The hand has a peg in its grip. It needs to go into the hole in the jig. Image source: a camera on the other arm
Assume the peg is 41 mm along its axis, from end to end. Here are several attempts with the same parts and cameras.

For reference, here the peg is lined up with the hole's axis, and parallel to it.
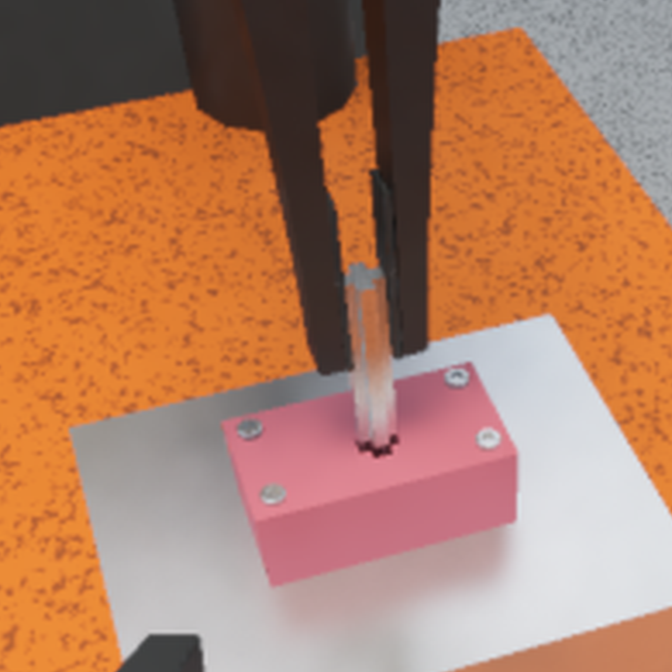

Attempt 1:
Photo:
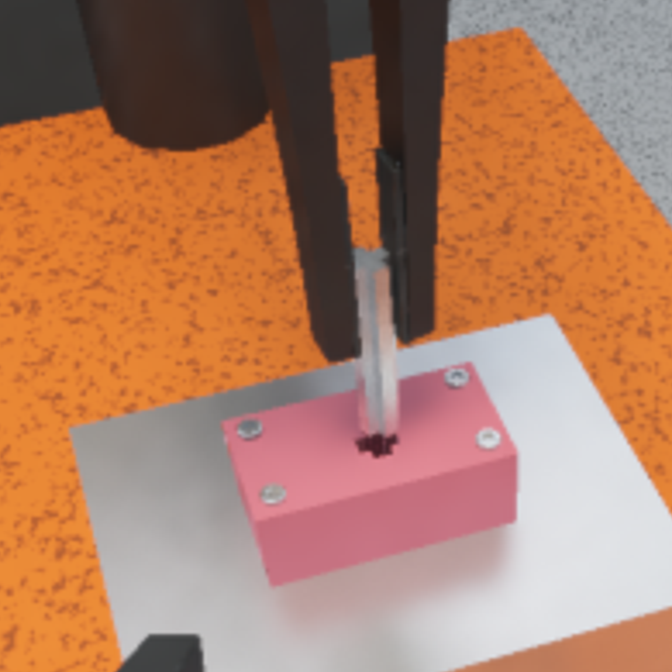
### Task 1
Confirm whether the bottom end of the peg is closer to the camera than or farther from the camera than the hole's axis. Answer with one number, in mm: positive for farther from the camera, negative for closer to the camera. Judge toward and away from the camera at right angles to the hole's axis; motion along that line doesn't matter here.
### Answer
-0.9
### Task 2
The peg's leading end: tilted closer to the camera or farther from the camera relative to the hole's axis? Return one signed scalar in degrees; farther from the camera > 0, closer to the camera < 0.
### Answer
-2
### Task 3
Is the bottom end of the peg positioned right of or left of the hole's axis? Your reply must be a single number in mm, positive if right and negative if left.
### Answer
1.0
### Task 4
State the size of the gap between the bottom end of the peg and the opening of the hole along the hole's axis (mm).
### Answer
6.1 mm

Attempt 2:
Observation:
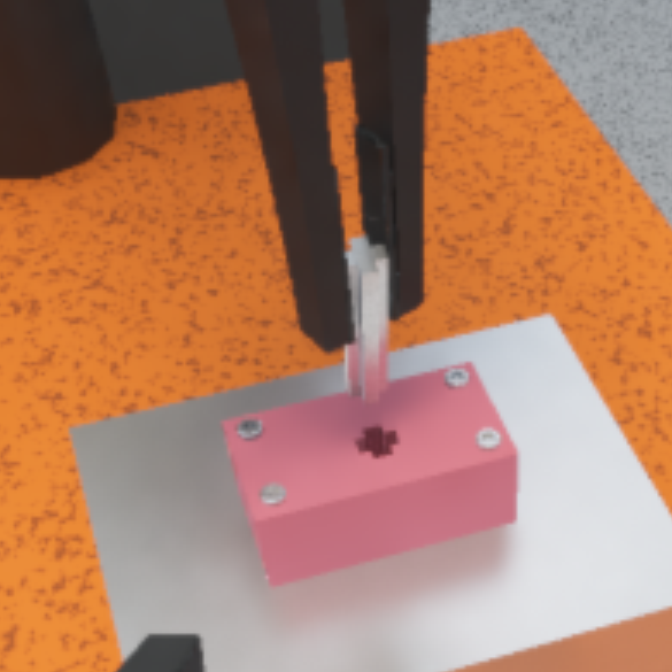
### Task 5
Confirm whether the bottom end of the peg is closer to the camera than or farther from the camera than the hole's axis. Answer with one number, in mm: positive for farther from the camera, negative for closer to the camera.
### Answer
4.8
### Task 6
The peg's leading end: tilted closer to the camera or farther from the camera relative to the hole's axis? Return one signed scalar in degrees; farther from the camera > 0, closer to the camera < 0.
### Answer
13
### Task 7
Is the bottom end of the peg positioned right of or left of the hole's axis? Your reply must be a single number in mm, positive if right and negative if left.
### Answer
-1.2
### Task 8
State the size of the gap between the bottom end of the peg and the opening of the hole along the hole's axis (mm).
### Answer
11.7 mm

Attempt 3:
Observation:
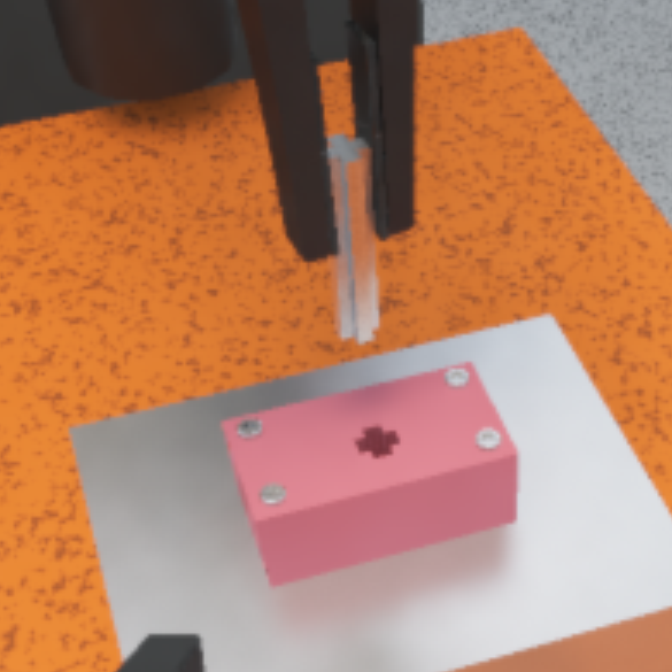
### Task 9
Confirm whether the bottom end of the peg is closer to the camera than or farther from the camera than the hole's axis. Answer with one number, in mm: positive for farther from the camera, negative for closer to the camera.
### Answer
7.3
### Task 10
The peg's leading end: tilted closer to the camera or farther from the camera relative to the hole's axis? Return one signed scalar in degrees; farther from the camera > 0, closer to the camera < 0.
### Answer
2
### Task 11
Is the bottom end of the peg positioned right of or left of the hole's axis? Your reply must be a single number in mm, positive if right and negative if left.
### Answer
-1.9
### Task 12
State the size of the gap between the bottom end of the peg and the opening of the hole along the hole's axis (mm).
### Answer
25.7 mm

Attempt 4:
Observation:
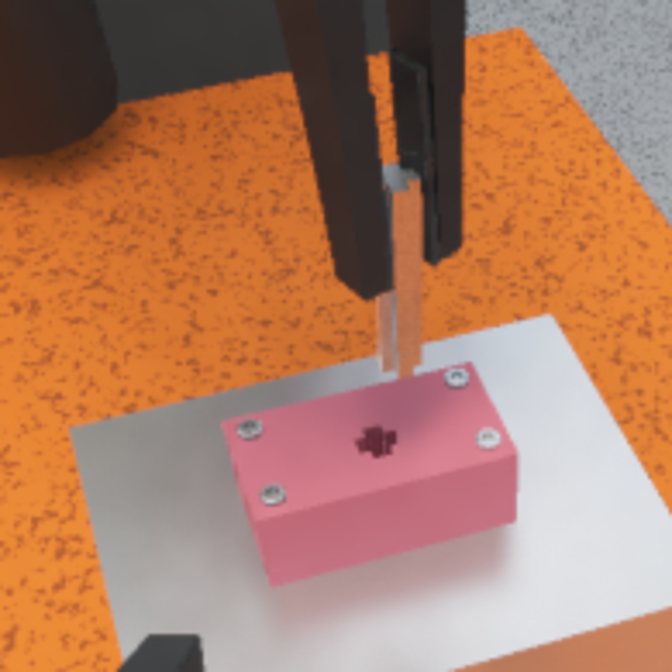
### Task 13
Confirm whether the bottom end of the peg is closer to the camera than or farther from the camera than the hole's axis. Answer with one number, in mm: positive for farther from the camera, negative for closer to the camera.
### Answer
-4.8
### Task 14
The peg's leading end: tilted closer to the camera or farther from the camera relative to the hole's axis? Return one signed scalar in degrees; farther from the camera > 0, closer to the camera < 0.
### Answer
-1
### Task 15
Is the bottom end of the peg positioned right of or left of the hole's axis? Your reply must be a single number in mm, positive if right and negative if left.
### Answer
6.4
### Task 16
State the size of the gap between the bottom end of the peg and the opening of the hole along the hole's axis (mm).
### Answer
25.9 mm

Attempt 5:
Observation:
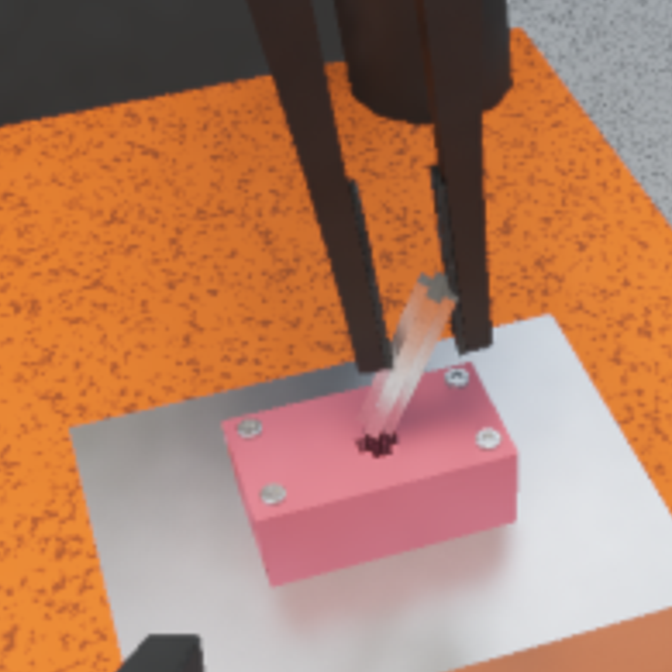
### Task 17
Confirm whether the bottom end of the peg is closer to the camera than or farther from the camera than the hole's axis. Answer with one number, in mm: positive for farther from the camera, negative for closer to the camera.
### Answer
2.0
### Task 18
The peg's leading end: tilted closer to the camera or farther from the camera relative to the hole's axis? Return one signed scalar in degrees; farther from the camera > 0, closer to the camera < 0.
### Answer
7
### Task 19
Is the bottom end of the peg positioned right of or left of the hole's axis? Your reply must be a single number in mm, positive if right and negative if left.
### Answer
0.2
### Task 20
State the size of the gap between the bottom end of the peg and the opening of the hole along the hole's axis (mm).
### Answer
3.8 mm

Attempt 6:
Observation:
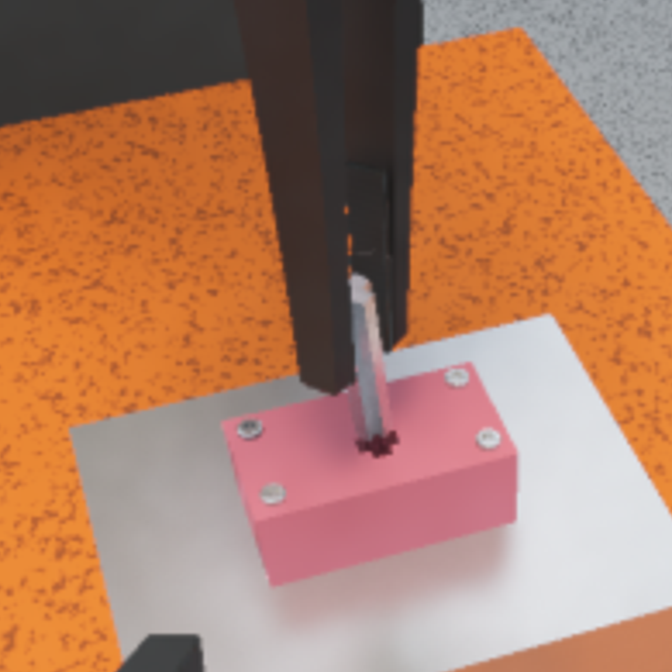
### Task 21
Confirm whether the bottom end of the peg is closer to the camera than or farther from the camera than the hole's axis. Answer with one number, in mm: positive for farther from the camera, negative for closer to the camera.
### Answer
3.1
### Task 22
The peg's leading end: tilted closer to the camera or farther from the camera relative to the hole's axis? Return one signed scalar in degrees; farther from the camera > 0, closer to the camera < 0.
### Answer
8
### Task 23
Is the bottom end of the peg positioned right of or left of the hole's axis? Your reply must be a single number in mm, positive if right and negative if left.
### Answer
-0.7
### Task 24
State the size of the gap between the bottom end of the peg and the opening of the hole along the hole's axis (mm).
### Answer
2.1 mm

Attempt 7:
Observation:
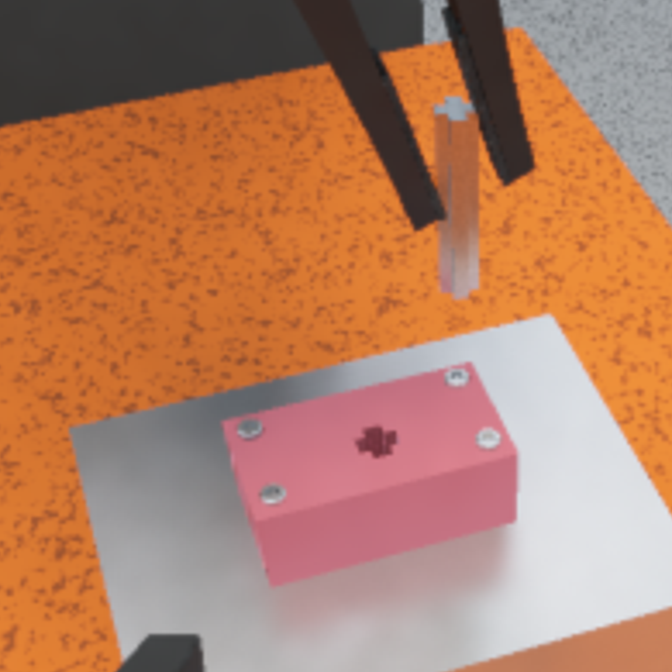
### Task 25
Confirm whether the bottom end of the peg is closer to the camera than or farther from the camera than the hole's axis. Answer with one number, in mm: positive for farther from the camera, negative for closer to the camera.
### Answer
26.8
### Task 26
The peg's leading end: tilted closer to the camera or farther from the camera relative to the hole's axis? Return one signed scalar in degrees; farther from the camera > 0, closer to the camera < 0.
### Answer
0
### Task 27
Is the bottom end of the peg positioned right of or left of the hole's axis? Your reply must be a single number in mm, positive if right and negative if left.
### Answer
20.3
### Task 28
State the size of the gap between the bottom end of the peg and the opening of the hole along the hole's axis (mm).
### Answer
20.5 mm
